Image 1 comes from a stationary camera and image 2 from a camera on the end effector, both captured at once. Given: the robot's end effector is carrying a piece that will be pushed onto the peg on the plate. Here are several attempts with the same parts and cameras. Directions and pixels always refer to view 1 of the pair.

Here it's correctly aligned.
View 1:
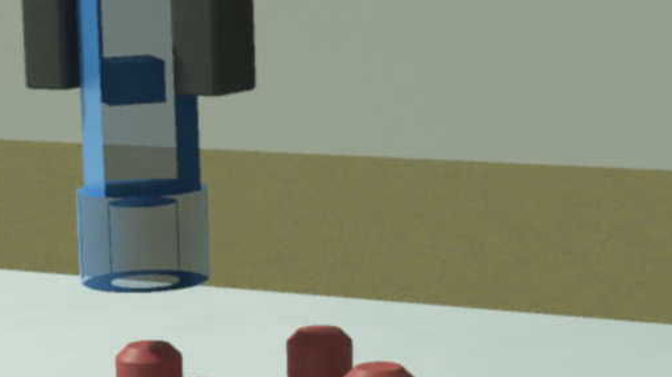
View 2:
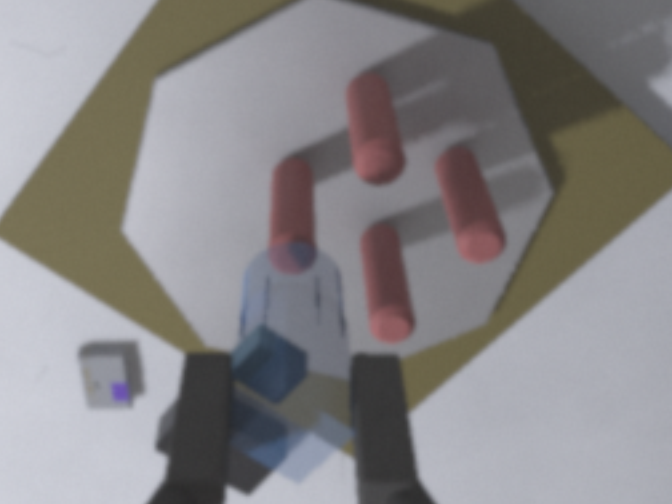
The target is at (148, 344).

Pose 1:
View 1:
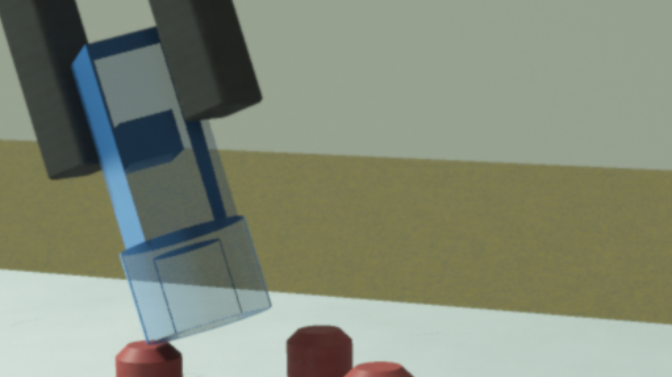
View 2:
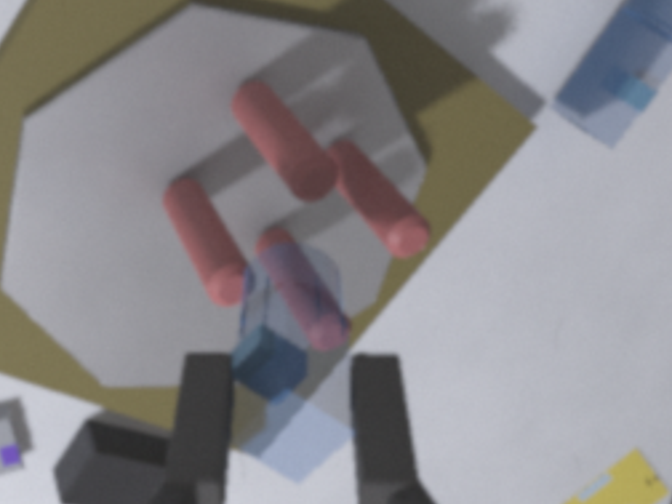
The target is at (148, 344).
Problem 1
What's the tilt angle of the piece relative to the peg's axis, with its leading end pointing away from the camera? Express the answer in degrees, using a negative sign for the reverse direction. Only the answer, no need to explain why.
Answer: -15

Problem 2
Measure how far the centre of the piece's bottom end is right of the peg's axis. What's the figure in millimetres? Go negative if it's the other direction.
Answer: +10.6

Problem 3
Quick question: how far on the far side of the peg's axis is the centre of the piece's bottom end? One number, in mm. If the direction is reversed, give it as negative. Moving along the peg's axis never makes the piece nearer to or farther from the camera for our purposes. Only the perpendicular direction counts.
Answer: -6.2
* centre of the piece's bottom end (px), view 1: (209, 326)

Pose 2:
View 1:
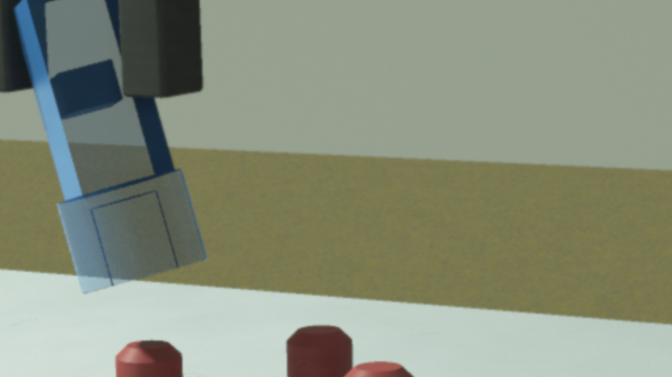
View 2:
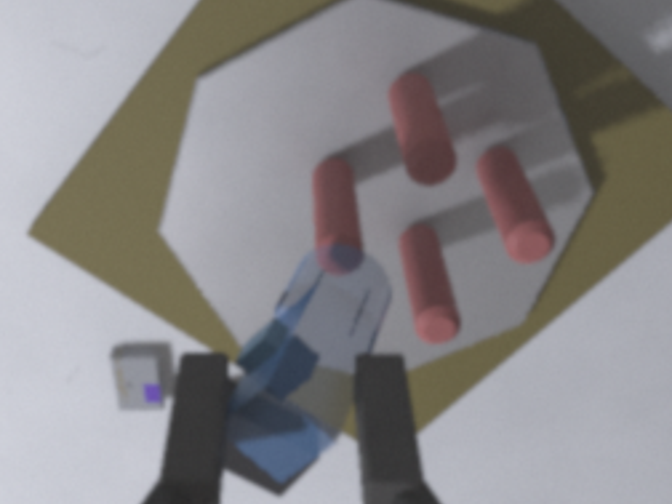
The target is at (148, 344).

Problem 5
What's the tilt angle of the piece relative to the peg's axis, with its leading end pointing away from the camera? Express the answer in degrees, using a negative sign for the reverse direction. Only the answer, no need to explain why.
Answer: -10

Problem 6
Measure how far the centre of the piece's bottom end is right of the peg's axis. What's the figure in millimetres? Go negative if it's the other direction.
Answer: 0.0

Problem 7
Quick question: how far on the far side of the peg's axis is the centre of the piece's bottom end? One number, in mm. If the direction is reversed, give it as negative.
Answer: 0.0
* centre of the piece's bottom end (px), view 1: (145, 276)

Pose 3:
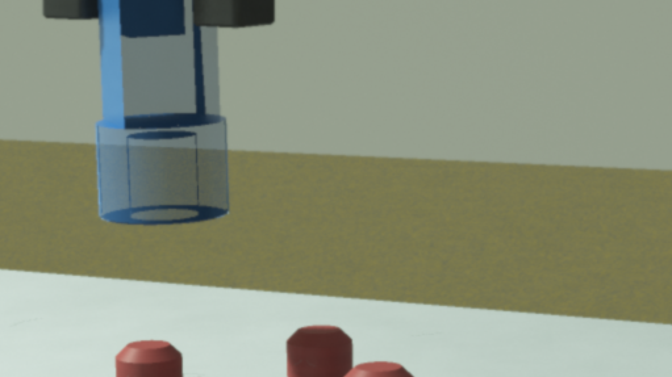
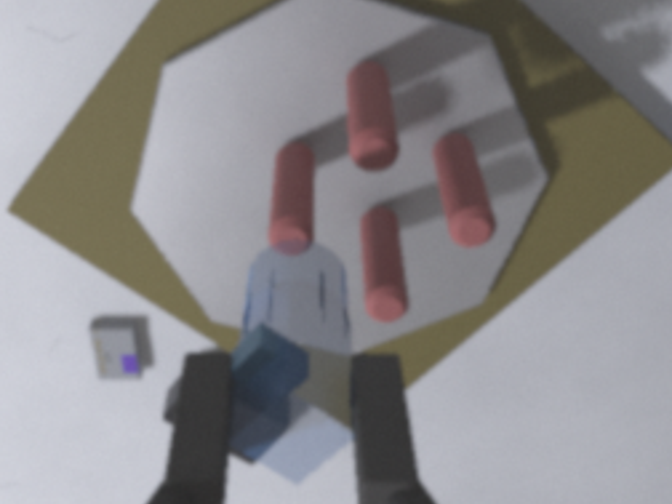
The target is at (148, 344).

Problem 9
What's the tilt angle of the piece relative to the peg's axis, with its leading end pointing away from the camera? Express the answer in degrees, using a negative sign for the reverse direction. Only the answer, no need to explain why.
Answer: 0

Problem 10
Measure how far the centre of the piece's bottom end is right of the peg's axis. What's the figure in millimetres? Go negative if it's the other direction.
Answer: +3.7

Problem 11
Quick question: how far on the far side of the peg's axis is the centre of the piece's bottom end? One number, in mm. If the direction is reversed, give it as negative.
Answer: +1.4
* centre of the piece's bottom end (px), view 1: (164, 214)
